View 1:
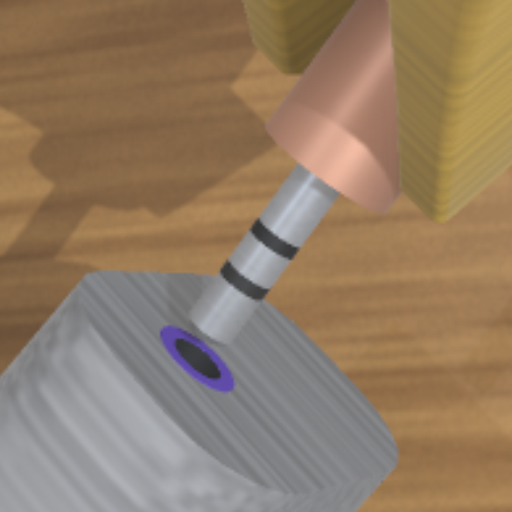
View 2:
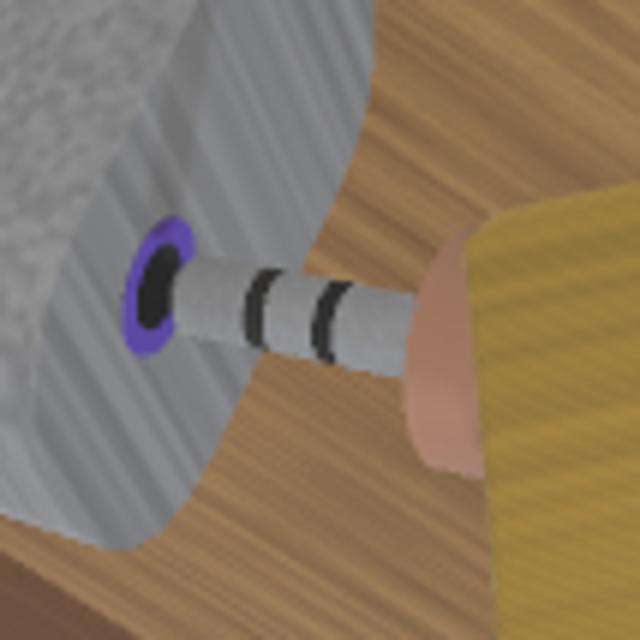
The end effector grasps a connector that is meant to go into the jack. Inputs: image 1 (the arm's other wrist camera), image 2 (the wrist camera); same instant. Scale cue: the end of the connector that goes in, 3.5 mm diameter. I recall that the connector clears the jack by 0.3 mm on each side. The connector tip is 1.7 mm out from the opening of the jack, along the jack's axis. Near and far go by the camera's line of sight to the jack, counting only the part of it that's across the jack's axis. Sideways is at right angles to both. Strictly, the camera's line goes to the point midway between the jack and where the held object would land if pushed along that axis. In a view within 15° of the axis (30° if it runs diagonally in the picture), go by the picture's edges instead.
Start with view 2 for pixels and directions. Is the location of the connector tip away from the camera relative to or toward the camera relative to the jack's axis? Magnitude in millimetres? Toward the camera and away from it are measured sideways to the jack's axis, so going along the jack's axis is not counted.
toward, 0.7 mm
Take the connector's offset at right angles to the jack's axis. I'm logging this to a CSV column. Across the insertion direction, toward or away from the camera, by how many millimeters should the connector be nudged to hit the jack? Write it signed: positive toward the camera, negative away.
-0.7
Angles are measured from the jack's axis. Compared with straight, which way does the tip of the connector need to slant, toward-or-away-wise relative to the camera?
Toward the camera
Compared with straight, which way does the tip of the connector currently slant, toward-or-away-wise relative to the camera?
Away from the camera
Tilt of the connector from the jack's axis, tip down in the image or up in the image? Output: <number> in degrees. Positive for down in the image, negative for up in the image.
4
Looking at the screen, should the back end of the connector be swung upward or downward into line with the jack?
downward
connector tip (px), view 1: (205, 334)
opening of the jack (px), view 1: (197, 359)
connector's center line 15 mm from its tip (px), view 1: (334, 156)
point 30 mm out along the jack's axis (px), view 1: (484, 25)
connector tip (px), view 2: (184, 292)
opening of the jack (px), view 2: (158, 286)
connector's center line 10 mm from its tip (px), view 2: (377, 330)
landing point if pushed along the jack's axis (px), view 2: (152, 283)
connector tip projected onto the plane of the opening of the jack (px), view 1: (189, 352)
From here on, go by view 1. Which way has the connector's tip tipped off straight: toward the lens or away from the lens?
Toward the lens, by 4°.
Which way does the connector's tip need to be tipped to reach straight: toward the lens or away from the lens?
Away from the lens, by 4°.
